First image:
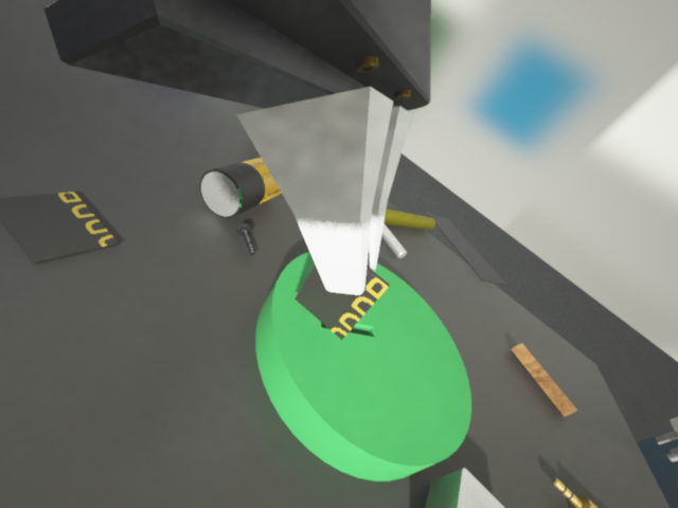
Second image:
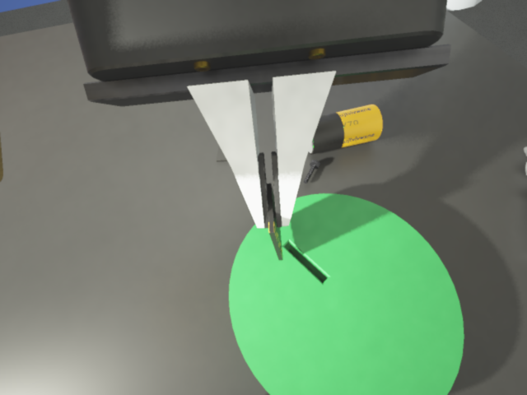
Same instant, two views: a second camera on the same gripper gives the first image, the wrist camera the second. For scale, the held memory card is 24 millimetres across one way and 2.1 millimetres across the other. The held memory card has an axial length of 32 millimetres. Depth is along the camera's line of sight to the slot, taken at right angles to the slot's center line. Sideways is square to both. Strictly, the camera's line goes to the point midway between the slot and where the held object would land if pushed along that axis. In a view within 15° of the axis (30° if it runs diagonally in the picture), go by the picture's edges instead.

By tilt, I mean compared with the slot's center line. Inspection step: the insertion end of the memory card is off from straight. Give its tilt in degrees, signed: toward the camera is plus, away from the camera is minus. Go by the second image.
2°

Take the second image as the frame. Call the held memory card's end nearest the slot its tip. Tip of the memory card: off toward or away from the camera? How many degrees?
Toward, 2°

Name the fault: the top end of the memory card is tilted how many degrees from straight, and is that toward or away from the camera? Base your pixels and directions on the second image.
2 degrees away from the camera

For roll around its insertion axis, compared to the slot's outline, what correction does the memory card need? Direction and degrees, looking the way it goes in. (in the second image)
Counterclockwise 41°

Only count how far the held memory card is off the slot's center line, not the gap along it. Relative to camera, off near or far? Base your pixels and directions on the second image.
Far

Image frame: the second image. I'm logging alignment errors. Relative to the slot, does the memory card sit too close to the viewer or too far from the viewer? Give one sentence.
It sits too far from the viewer.

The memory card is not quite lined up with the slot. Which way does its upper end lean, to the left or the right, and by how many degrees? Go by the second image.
To the left, 3°

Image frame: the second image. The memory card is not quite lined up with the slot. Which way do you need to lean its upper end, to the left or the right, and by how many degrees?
To the right, 3°

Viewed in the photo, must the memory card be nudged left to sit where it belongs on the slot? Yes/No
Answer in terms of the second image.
No

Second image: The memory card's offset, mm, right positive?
-12.5 mm
